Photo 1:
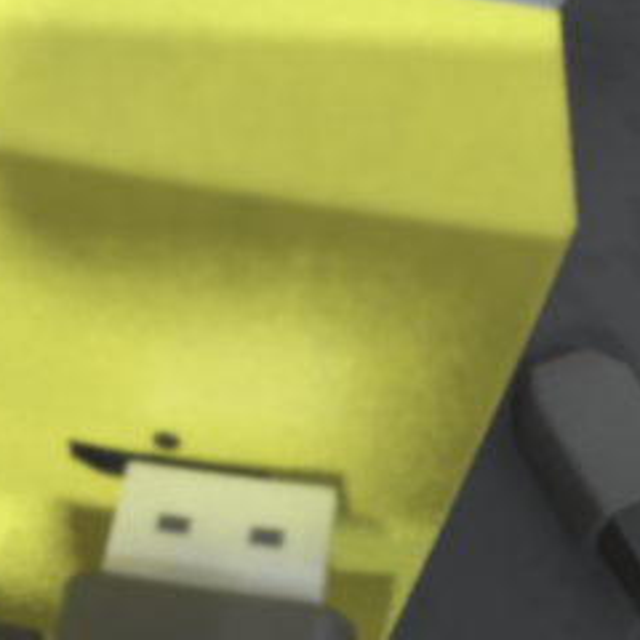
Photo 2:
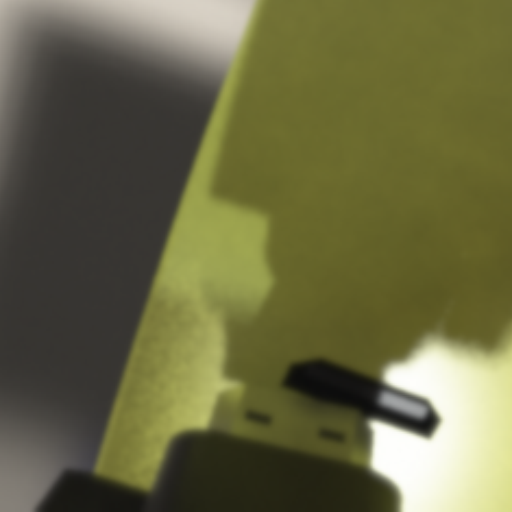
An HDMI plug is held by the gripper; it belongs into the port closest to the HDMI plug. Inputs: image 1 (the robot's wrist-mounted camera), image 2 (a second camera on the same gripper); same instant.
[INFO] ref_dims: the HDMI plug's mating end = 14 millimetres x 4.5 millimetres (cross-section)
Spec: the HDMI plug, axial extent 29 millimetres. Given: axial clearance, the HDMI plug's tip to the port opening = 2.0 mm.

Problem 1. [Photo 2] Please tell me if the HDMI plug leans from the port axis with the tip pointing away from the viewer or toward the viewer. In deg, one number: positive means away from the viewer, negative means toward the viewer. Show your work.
If it were straight, the HDMI plug would be seen about 41° from end-on
It's seen about 40° from end-on
Its back end leans 41 - 40 = 1° toward the viewer, so its tip points away from the viewer
Final answer: 1

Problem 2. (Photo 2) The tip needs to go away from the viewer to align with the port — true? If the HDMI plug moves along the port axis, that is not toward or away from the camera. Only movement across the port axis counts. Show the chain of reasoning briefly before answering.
Photo 2: tip at (296, 414), port at (365, 397)
Photo 1: tip at (234, 488), port at (167, 472)
Let g be the gap along the axis, d the offset away from photo 2's camera, and s the offset to the right in photo 2
s ≈ -5.4 mm
In photo 2 it looks 2.7 mm out along the axis: 0.64 g + 0.77 d + 0.04 s = 2.7
In photo 1 it looks 0.2 mm out along the axis: 0.9 g - 0.43 d + 0.11 s = 0.2
Solving: g = 1.9 mm, d = 2.2 mm
Final answer: no

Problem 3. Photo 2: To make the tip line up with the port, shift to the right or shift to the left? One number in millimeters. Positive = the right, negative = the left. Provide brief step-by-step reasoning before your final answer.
Tip at (296, 414), port at (365, 397)
Gap along the axis ≈ 2.0 mm
Pushed straight in, it lands at (300, 400)
Its miss has a component of 62.3 px to the left
Scale that way ≈ 11.45 px/mm
Offset = 62.3 / 11.45 = 5.4 mm
Final answer: 5.4

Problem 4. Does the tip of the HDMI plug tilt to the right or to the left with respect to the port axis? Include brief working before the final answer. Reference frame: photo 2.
Tip at (296, 414)
10 mm back along its center line: (280, 492)
If it were straight, that would be at (275, 492)
The difference has a component of 5.6 px to the right
At about 12.91 px/mm, that's 5.6 / 12.91 = 0.4 mm
Its back end leans asin(0.4 / 10) = 2° that way, so its tip points to the left
Final answer: left

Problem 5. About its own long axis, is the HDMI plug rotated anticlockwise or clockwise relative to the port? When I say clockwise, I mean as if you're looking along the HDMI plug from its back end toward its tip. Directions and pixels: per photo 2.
anticlockwise

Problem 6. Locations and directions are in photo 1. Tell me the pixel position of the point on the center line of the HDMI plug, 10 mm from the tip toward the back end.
(208, 621)

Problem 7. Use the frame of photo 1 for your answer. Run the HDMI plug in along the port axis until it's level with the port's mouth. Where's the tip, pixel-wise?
(238, 464)
